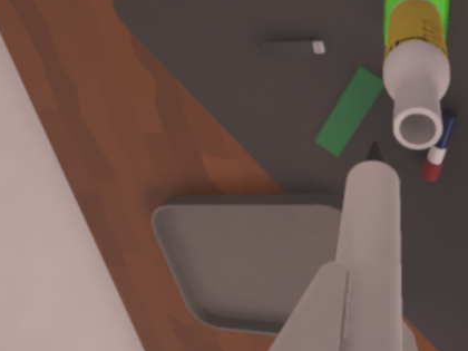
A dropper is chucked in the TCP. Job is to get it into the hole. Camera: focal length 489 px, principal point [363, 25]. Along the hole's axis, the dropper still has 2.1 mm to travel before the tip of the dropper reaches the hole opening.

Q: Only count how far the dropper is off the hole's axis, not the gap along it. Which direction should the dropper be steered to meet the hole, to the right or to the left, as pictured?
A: It should be steered to the right.
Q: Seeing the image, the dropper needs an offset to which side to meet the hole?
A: The right
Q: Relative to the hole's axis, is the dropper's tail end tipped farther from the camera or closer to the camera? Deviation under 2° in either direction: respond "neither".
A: neither
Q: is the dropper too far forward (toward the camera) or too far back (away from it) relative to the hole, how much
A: too far back, 5.6 mm
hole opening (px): [417, 129]
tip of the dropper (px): [375, 143]
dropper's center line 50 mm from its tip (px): [368, 256]
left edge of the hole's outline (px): [399, 128]
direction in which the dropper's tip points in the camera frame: [0.06, -0.35, 0.94]
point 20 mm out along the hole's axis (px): [418, 165]
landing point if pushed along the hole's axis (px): [375, 140]
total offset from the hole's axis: 15.5 mm
